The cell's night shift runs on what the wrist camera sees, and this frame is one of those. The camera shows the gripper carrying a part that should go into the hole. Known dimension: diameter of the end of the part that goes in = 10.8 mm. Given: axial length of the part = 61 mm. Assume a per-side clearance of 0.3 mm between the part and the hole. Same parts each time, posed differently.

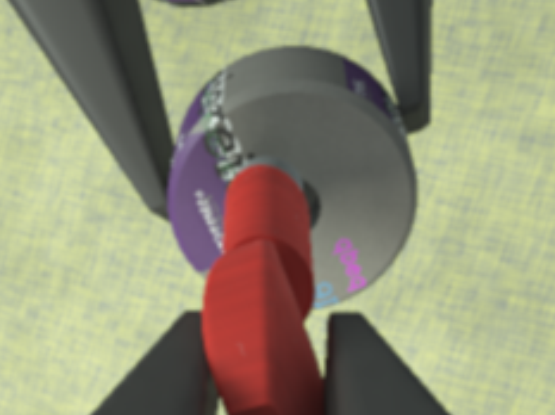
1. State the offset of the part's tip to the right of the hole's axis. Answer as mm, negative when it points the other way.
-3

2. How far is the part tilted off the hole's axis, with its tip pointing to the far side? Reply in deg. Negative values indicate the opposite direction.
0.5

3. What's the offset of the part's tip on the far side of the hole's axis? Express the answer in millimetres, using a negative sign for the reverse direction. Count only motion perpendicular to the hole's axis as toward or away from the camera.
-6
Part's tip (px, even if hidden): (267, 189)

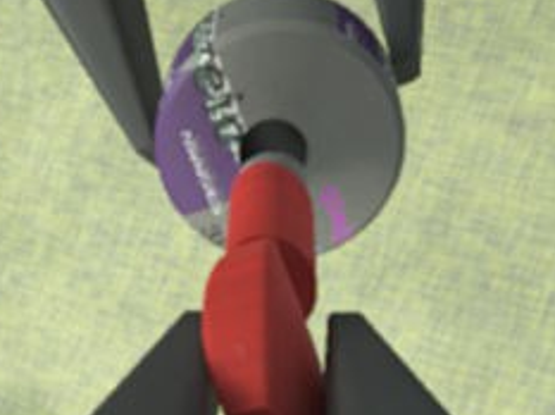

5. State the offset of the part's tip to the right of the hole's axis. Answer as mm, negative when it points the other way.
0

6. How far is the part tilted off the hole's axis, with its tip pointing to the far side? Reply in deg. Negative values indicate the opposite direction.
0.0

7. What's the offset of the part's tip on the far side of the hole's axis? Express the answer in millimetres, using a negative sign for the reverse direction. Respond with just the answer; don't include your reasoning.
0
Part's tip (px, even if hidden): (272, 185)

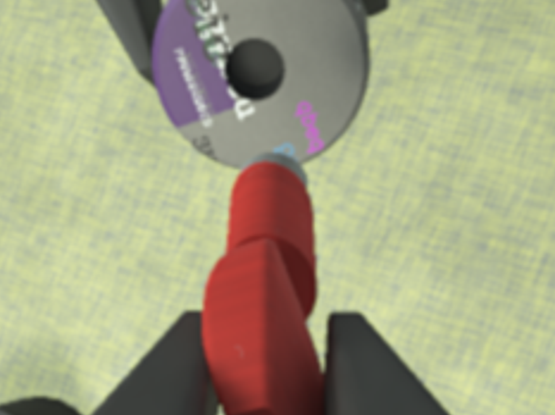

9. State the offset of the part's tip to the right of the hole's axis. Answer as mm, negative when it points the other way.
6

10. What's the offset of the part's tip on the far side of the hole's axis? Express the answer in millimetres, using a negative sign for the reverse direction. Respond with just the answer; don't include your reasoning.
1
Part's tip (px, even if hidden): (272, 185)

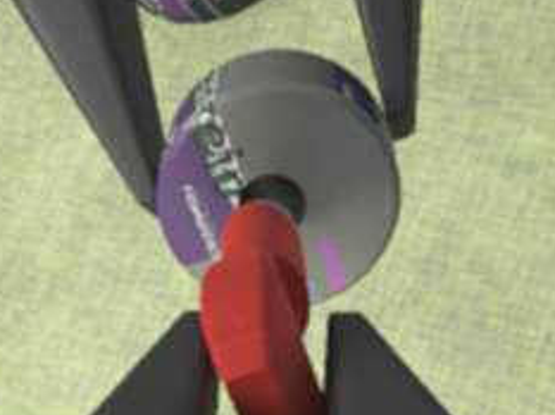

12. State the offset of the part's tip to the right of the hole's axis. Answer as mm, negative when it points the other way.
-1

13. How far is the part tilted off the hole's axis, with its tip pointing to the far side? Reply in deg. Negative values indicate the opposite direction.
8.8

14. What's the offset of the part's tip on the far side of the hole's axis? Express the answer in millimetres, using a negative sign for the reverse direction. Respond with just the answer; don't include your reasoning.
0
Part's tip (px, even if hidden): (262, 233)
